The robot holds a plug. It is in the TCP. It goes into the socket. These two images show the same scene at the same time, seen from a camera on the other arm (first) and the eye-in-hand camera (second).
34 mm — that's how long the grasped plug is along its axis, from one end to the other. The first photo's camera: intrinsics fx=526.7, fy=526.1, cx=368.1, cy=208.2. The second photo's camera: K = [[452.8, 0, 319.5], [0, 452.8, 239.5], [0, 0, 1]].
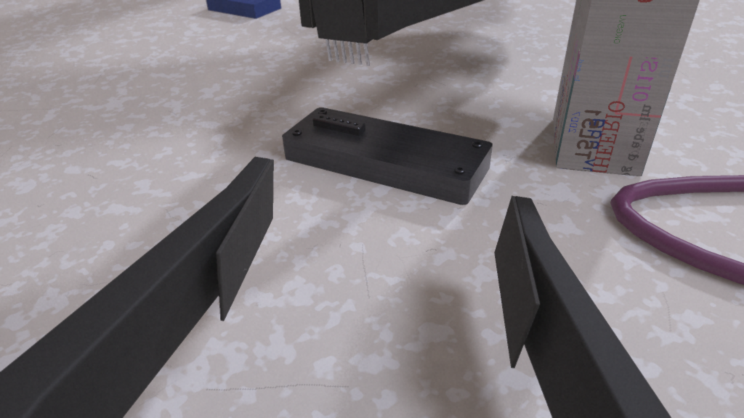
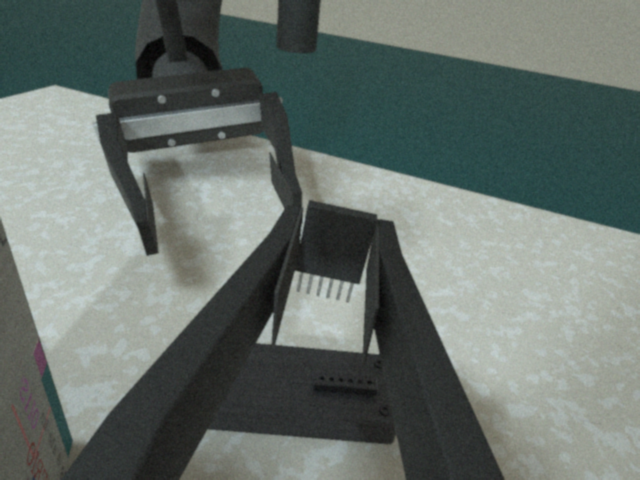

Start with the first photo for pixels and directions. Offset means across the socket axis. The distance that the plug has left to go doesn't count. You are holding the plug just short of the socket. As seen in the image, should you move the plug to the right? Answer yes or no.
No
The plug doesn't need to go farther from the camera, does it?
Yes, it does.
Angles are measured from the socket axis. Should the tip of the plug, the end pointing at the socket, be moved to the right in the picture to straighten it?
No
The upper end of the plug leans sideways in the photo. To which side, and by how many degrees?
Left, 5°
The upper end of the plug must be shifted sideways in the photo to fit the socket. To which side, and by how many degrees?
Right, 5°
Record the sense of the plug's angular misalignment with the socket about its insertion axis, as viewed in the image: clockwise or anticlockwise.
clockwise
